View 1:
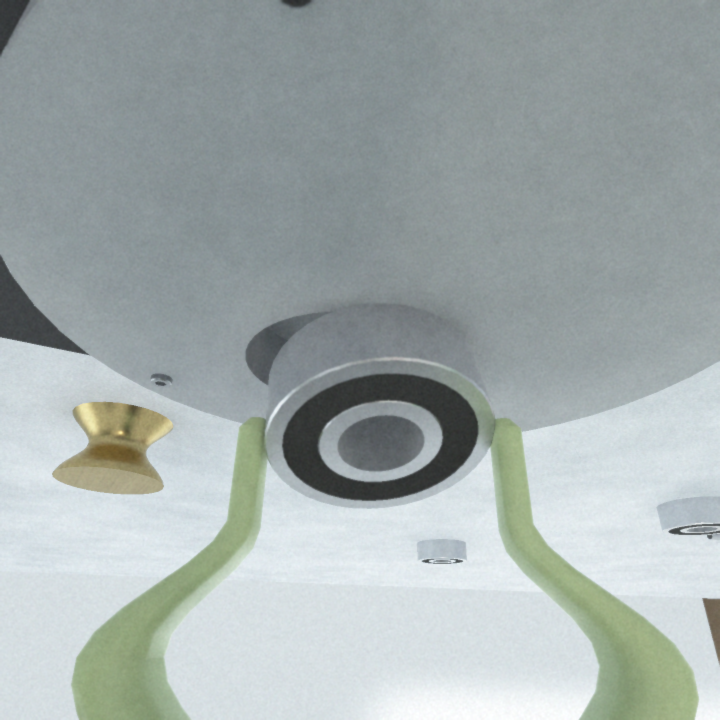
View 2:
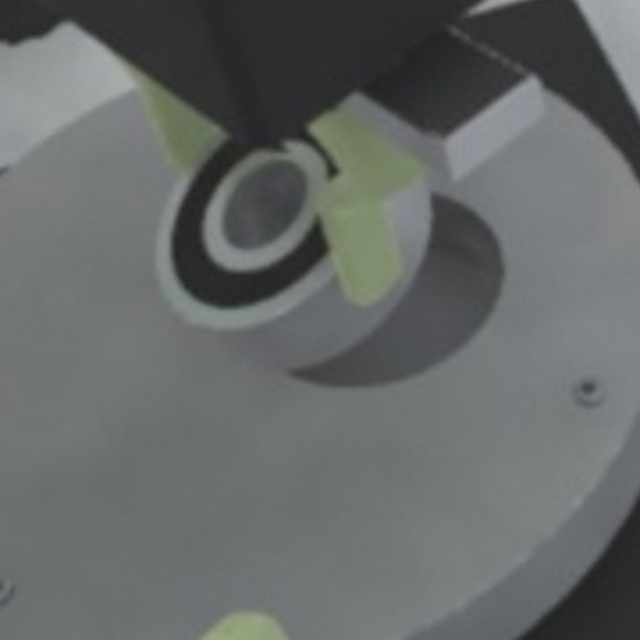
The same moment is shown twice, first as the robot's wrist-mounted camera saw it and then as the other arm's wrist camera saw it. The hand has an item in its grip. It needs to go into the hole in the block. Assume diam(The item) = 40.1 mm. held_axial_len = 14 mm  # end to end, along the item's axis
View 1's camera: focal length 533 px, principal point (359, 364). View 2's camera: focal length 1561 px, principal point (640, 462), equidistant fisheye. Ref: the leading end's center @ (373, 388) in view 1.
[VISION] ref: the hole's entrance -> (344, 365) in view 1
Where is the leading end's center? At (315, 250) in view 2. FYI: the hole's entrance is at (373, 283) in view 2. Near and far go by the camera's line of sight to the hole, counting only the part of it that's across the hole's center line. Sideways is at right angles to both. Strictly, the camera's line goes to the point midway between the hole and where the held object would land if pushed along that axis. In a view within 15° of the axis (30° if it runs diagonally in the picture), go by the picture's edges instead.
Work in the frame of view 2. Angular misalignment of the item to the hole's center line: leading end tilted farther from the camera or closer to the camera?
farther
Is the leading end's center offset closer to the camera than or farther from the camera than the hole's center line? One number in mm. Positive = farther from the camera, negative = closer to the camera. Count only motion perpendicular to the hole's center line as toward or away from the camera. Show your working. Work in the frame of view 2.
View 2: leading end at (315, 250), hole at (373, 283)
View 1: leading end at (373, 388), hole at (344, 365)
Let g be the gap along the axis, d the offset away from view 2's camera, and s the offset to the right in view 2
s ≈ -6.8 mm
In view 2 it looks 7.3 mm out along the axis: 0.69 g + 0.72 d + 0.01 s = 7.3
In view 1 it looks 5.7 mm across the axis (right is positive): 0.92 d - 0.38 s = 5.7
Solving: g = 7.1 mm, d = 3.4 mm
Answer: 3.4
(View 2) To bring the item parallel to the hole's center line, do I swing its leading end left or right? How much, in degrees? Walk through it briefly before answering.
Leading end at (315, 250)
10 mm back along its center line: (279, 218)
If it were straight, that would be at (300, 204)
The difference has a component of 23.9 px left
At about 6.81 px/mm, that's 23.9 / 6.81 = 3.5 mm
Its tail end leans asin(3.5 / 10) = 20° that way, so its leading end points right
Answer: left, 20 deg
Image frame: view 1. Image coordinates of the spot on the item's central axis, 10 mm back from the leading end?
(378, 427)
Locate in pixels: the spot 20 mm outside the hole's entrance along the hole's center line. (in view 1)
(341, 458)
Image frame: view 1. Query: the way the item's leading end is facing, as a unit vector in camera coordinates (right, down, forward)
[-0.08, -0.67, 0.74]
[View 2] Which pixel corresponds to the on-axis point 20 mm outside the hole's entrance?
(345, 191)
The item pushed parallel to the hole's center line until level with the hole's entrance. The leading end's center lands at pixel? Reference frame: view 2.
(326, 282)
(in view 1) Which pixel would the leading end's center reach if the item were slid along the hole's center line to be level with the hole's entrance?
(373, 355)
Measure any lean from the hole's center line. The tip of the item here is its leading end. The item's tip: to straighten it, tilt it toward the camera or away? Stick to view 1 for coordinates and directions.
Toward, by 20°.
